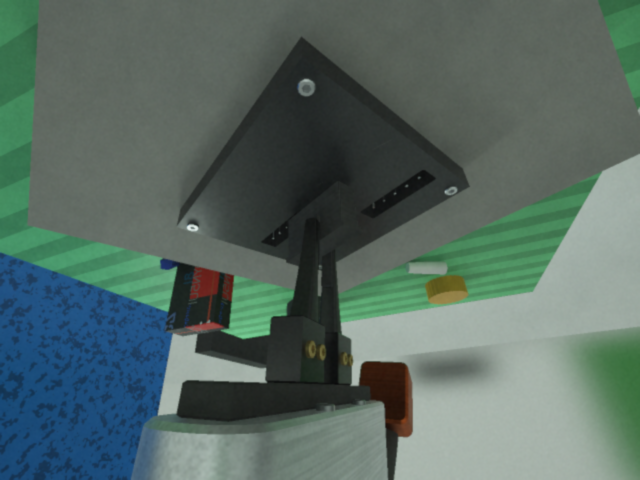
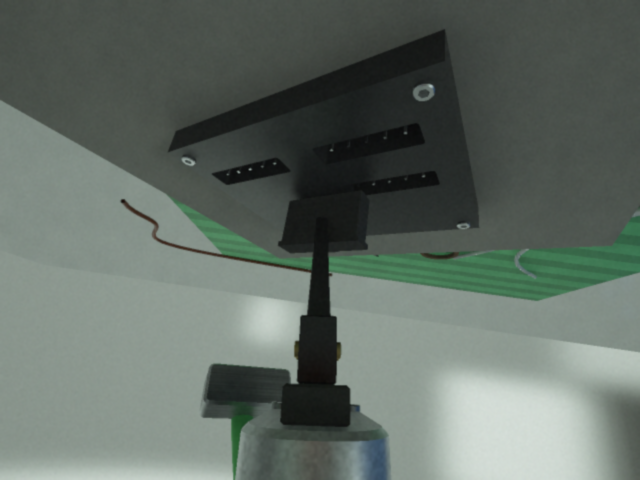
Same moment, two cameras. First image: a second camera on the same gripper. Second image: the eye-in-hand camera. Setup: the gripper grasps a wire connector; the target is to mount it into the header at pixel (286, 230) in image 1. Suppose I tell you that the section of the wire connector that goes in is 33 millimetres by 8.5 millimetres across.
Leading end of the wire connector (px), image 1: (318, 205)
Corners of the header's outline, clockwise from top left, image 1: (260, 242), (299, 209), (316, 216), (275, 247)
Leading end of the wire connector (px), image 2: (327, 200)
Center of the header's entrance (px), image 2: (389, 185)
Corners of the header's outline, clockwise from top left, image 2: (342, 185), (435, 170), (440, 184), (351, 197)
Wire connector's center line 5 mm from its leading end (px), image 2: (326, 211)
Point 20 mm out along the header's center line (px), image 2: (385, 236)
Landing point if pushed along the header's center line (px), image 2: (328, 196)
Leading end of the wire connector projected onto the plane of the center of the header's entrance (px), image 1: (318, 202)
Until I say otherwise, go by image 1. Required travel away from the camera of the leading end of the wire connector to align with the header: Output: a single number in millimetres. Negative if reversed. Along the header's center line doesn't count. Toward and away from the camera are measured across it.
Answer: +21
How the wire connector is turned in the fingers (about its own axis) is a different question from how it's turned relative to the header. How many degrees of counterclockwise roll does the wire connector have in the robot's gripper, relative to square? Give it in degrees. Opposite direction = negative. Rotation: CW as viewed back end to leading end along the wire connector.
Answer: +29
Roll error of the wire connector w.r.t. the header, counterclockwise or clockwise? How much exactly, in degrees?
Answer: 0°
